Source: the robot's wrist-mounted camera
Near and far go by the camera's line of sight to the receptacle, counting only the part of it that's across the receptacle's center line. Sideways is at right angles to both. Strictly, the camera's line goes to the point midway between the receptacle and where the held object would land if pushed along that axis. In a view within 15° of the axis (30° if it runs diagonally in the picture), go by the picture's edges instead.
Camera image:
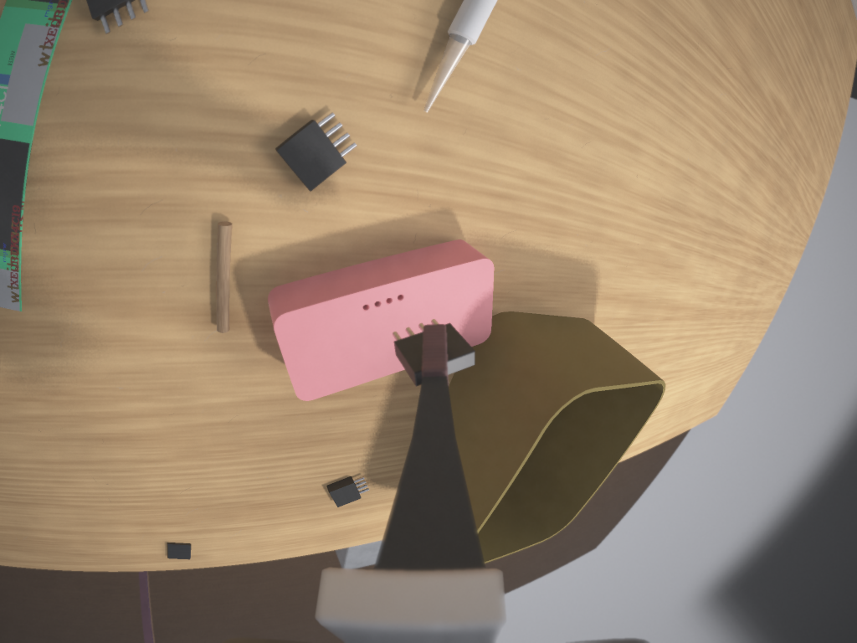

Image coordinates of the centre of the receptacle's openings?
(383, 302)
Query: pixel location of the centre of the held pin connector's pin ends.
(414, 327)
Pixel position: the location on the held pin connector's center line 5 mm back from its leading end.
(420, 334)
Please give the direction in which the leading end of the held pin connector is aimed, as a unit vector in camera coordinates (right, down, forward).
[-0.42, -0.51, 0.75]
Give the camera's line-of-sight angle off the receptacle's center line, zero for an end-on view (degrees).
36 degrees
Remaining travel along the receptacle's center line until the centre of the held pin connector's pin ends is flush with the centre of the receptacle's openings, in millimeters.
26 mm
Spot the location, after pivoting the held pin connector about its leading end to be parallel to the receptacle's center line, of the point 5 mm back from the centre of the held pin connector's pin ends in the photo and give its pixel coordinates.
(420, 334)
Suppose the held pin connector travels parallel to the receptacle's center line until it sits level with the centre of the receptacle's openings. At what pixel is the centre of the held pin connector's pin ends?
(389, 294)
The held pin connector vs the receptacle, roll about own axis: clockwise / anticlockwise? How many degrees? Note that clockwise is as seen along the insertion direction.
anticlockwise, 1 degree
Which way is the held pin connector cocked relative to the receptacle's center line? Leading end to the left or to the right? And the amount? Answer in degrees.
0 degrees
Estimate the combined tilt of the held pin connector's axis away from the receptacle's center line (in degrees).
0 degrees
